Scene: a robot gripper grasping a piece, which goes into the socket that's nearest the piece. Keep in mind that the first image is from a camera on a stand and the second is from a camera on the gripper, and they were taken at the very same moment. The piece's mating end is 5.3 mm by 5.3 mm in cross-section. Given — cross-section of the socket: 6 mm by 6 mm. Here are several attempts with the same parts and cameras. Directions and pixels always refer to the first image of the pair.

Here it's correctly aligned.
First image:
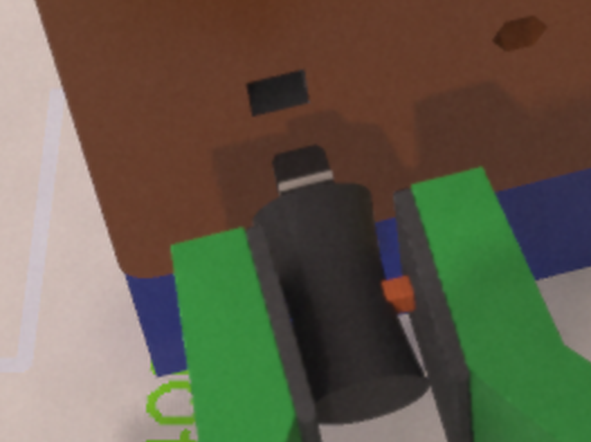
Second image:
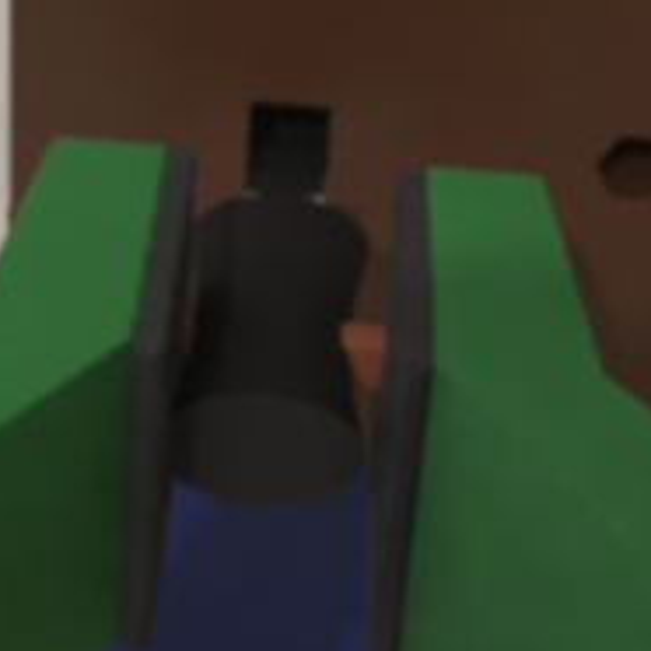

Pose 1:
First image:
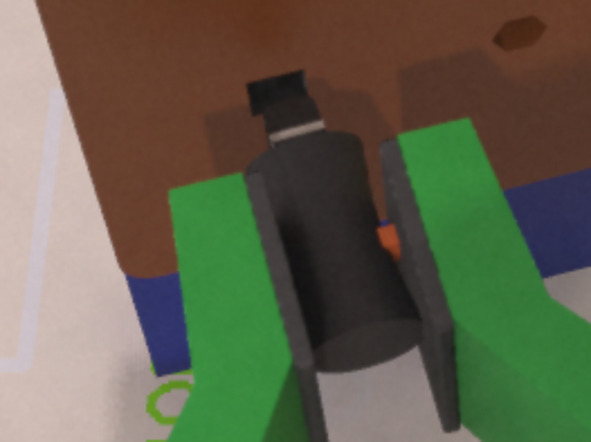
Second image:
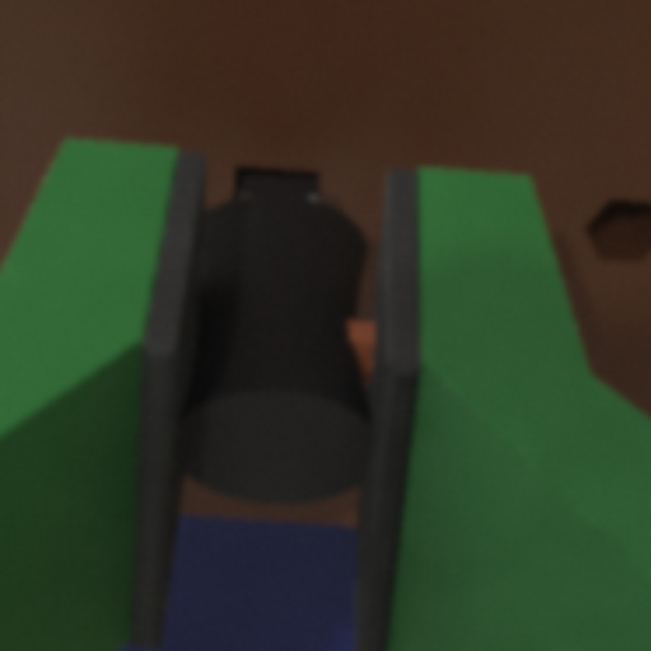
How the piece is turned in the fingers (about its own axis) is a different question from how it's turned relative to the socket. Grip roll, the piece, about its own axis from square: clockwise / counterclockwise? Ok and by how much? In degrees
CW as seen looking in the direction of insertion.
0°
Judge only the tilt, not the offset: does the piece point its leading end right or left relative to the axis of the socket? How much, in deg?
2° left
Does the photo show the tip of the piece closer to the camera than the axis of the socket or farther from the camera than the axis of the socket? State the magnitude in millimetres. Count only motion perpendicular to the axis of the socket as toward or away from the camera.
3.0 mm closer
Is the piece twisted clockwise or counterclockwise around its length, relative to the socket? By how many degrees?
0°
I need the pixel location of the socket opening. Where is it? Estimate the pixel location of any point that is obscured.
(278, 93)
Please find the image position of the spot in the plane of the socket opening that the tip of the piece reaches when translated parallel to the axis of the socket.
(276, 75)
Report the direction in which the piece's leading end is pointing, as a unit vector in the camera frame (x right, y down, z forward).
[-0.31, -0.85, 0.42]

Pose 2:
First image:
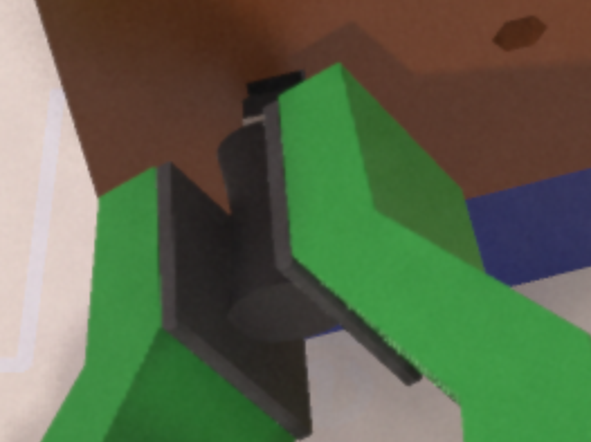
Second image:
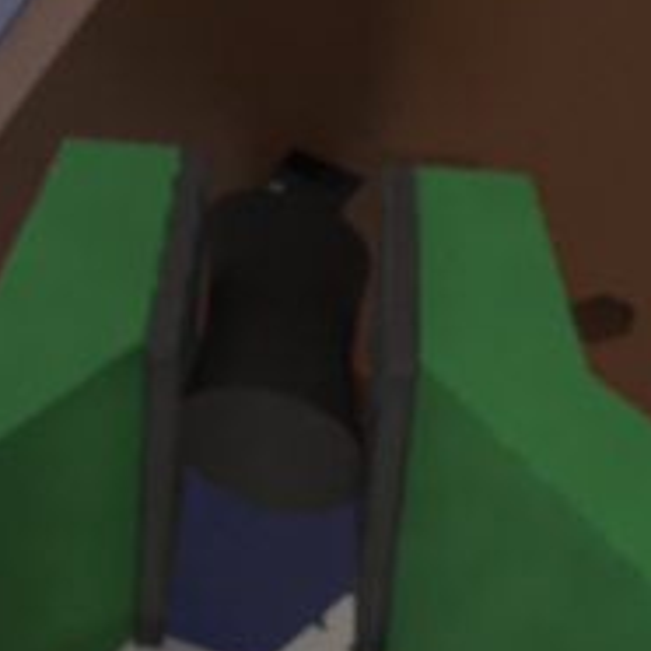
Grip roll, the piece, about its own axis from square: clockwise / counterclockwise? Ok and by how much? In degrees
23° clockwise
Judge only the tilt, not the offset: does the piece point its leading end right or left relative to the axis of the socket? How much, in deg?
8° right
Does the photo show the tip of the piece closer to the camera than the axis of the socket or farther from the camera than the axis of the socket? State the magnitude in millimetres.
0.8 mm farther
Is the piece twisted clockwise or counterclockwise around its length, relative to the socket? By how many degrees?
5° counterclockwise
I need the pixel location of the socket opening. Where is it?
(278, 93)
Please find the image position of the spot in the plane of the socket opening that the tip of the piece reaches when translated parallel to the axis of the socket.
(271, 99)
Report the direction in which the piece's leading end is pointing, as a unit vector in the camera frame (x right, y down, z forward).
[-0.11, -0.78, 0.61]

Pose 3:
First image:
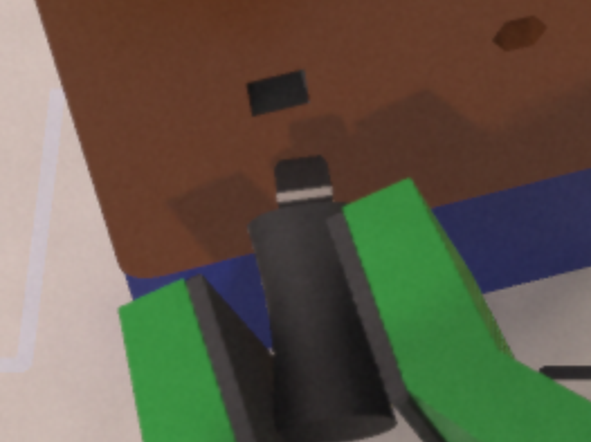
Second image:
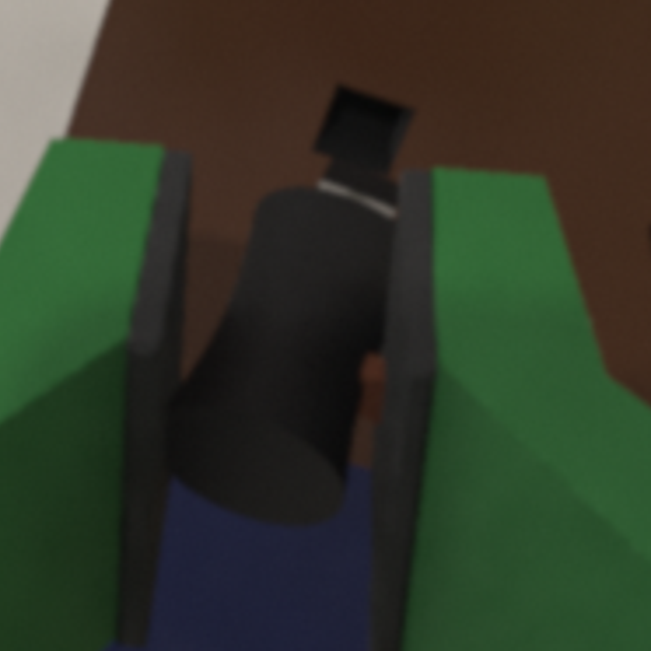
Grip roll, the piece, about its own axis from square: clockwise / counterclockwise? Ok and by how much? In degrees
13° clockwise
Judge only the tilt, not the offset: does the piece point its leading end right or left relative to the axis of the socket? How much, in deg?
8° right
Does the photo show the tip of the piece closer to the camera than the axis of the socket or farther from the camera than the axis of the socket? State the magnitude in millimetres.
0.3 mm closer
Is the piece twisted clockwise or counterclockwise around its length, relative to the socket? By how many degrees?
1° counterclockwise
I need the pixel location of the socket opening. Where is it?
(278, 93)
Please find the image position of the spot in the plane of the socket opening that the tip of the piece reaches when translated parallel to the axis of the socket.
(279, 91)
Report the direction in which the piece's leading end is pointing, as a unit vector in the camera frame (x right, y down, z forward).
[-0.14, -0.95, 0.29]

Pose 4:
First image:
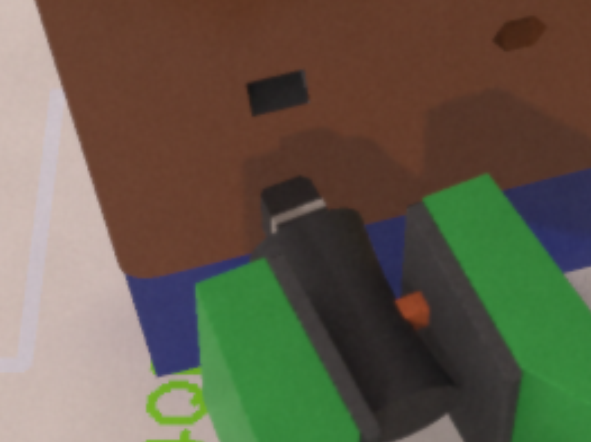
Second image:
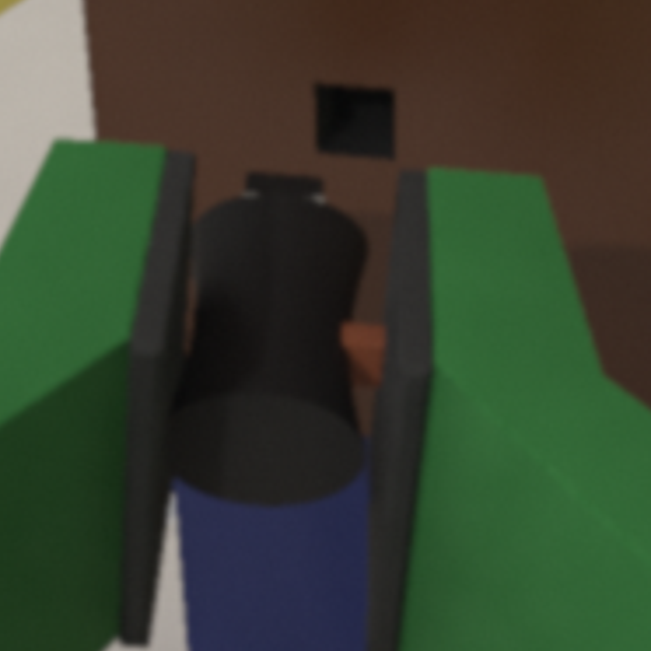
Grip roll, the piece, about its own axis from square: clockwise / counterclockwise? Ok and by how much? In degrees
0°
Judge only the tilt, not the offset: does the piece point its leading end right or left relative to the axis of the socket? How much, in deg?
11° left
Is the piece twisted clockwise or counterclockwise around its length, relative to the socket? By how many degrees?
6° clockwise
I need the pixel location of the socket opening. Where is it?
(278, 93)
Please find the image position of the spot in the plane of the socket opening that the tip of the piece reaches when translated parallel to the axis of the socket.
(253, 99)
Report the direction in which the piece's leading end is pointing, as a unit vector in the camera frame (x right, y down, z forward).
[-0.45, -0.80, 0.39]

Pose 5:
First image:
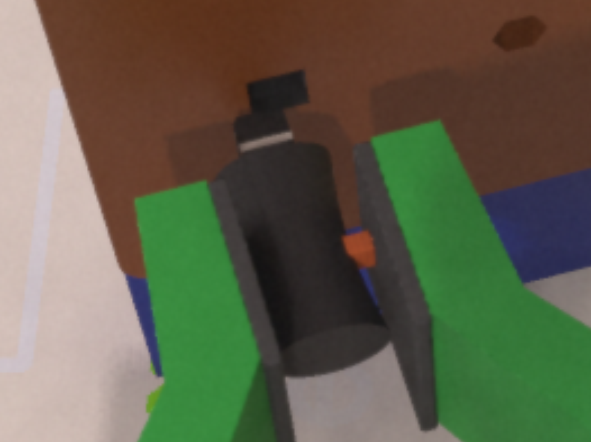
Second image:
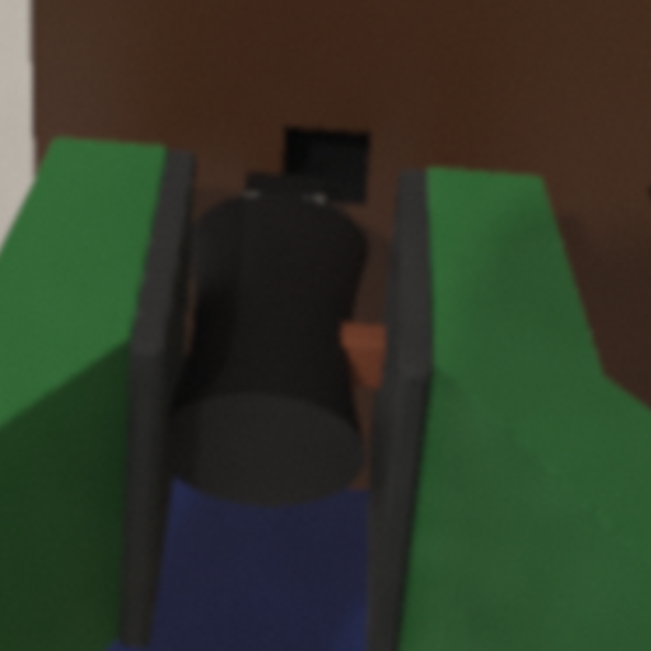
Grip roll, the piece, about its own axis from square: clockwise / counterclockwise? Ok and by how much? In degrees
0°
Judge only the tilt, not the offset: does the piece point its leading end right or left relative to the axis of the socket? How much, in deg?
2° left
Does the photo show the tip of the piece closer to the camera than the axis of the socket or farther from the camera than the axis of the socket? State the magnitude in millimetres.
1.7 mm farther
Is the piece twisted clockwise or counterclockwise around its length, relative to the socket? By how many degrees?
1° clockwise
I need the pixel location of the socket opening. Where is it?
(278, 93)
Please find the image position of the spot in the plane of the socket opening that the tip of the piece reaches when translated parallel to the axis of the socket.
(253, 110)
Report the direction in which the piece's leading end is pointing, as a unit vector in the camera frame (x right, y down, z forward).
[-0.30, -0.85, 0.44]
